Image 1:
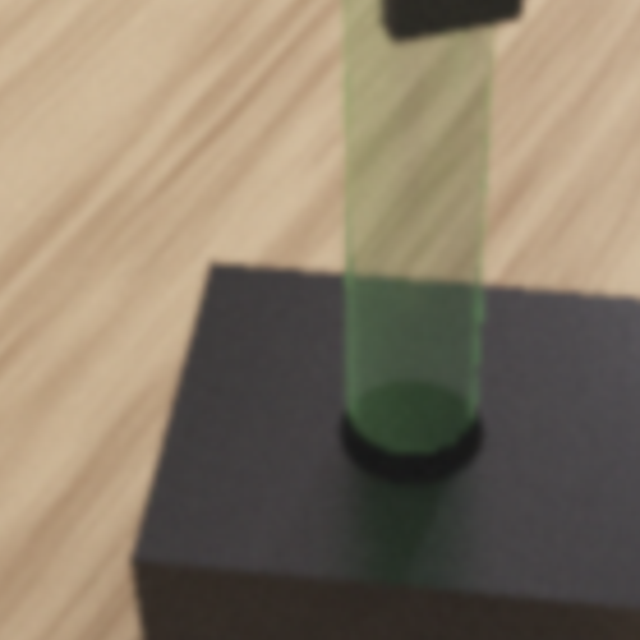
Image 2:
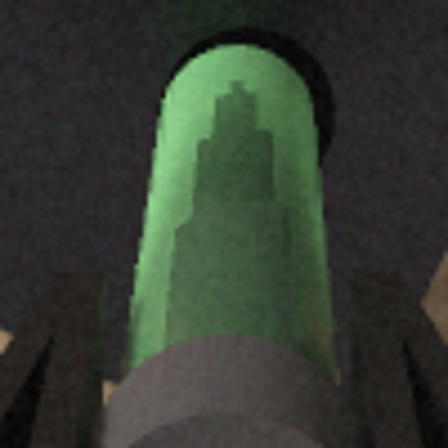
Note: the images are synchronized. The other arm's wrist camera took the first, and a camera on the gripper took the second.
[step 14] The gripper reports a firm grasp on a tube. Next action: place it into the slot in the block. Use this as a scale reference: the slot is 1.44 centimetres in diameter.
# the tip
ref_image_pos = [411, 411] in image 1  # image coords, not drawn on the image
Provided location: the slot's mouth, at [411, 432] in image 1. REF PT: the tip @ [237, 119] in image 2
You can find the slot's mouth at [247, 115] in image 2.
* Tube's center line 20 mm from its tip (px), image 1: [414, 253]
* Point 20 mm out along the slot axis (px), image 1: [415, 277]
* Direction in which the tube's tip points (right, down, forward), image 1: [0.00, 0.66, 0.75]
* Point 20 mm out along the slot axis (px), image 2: [247, 190]
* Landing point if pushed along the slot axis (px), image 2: [237, 112]
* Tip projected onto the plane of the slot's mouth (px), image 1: [411, 425]
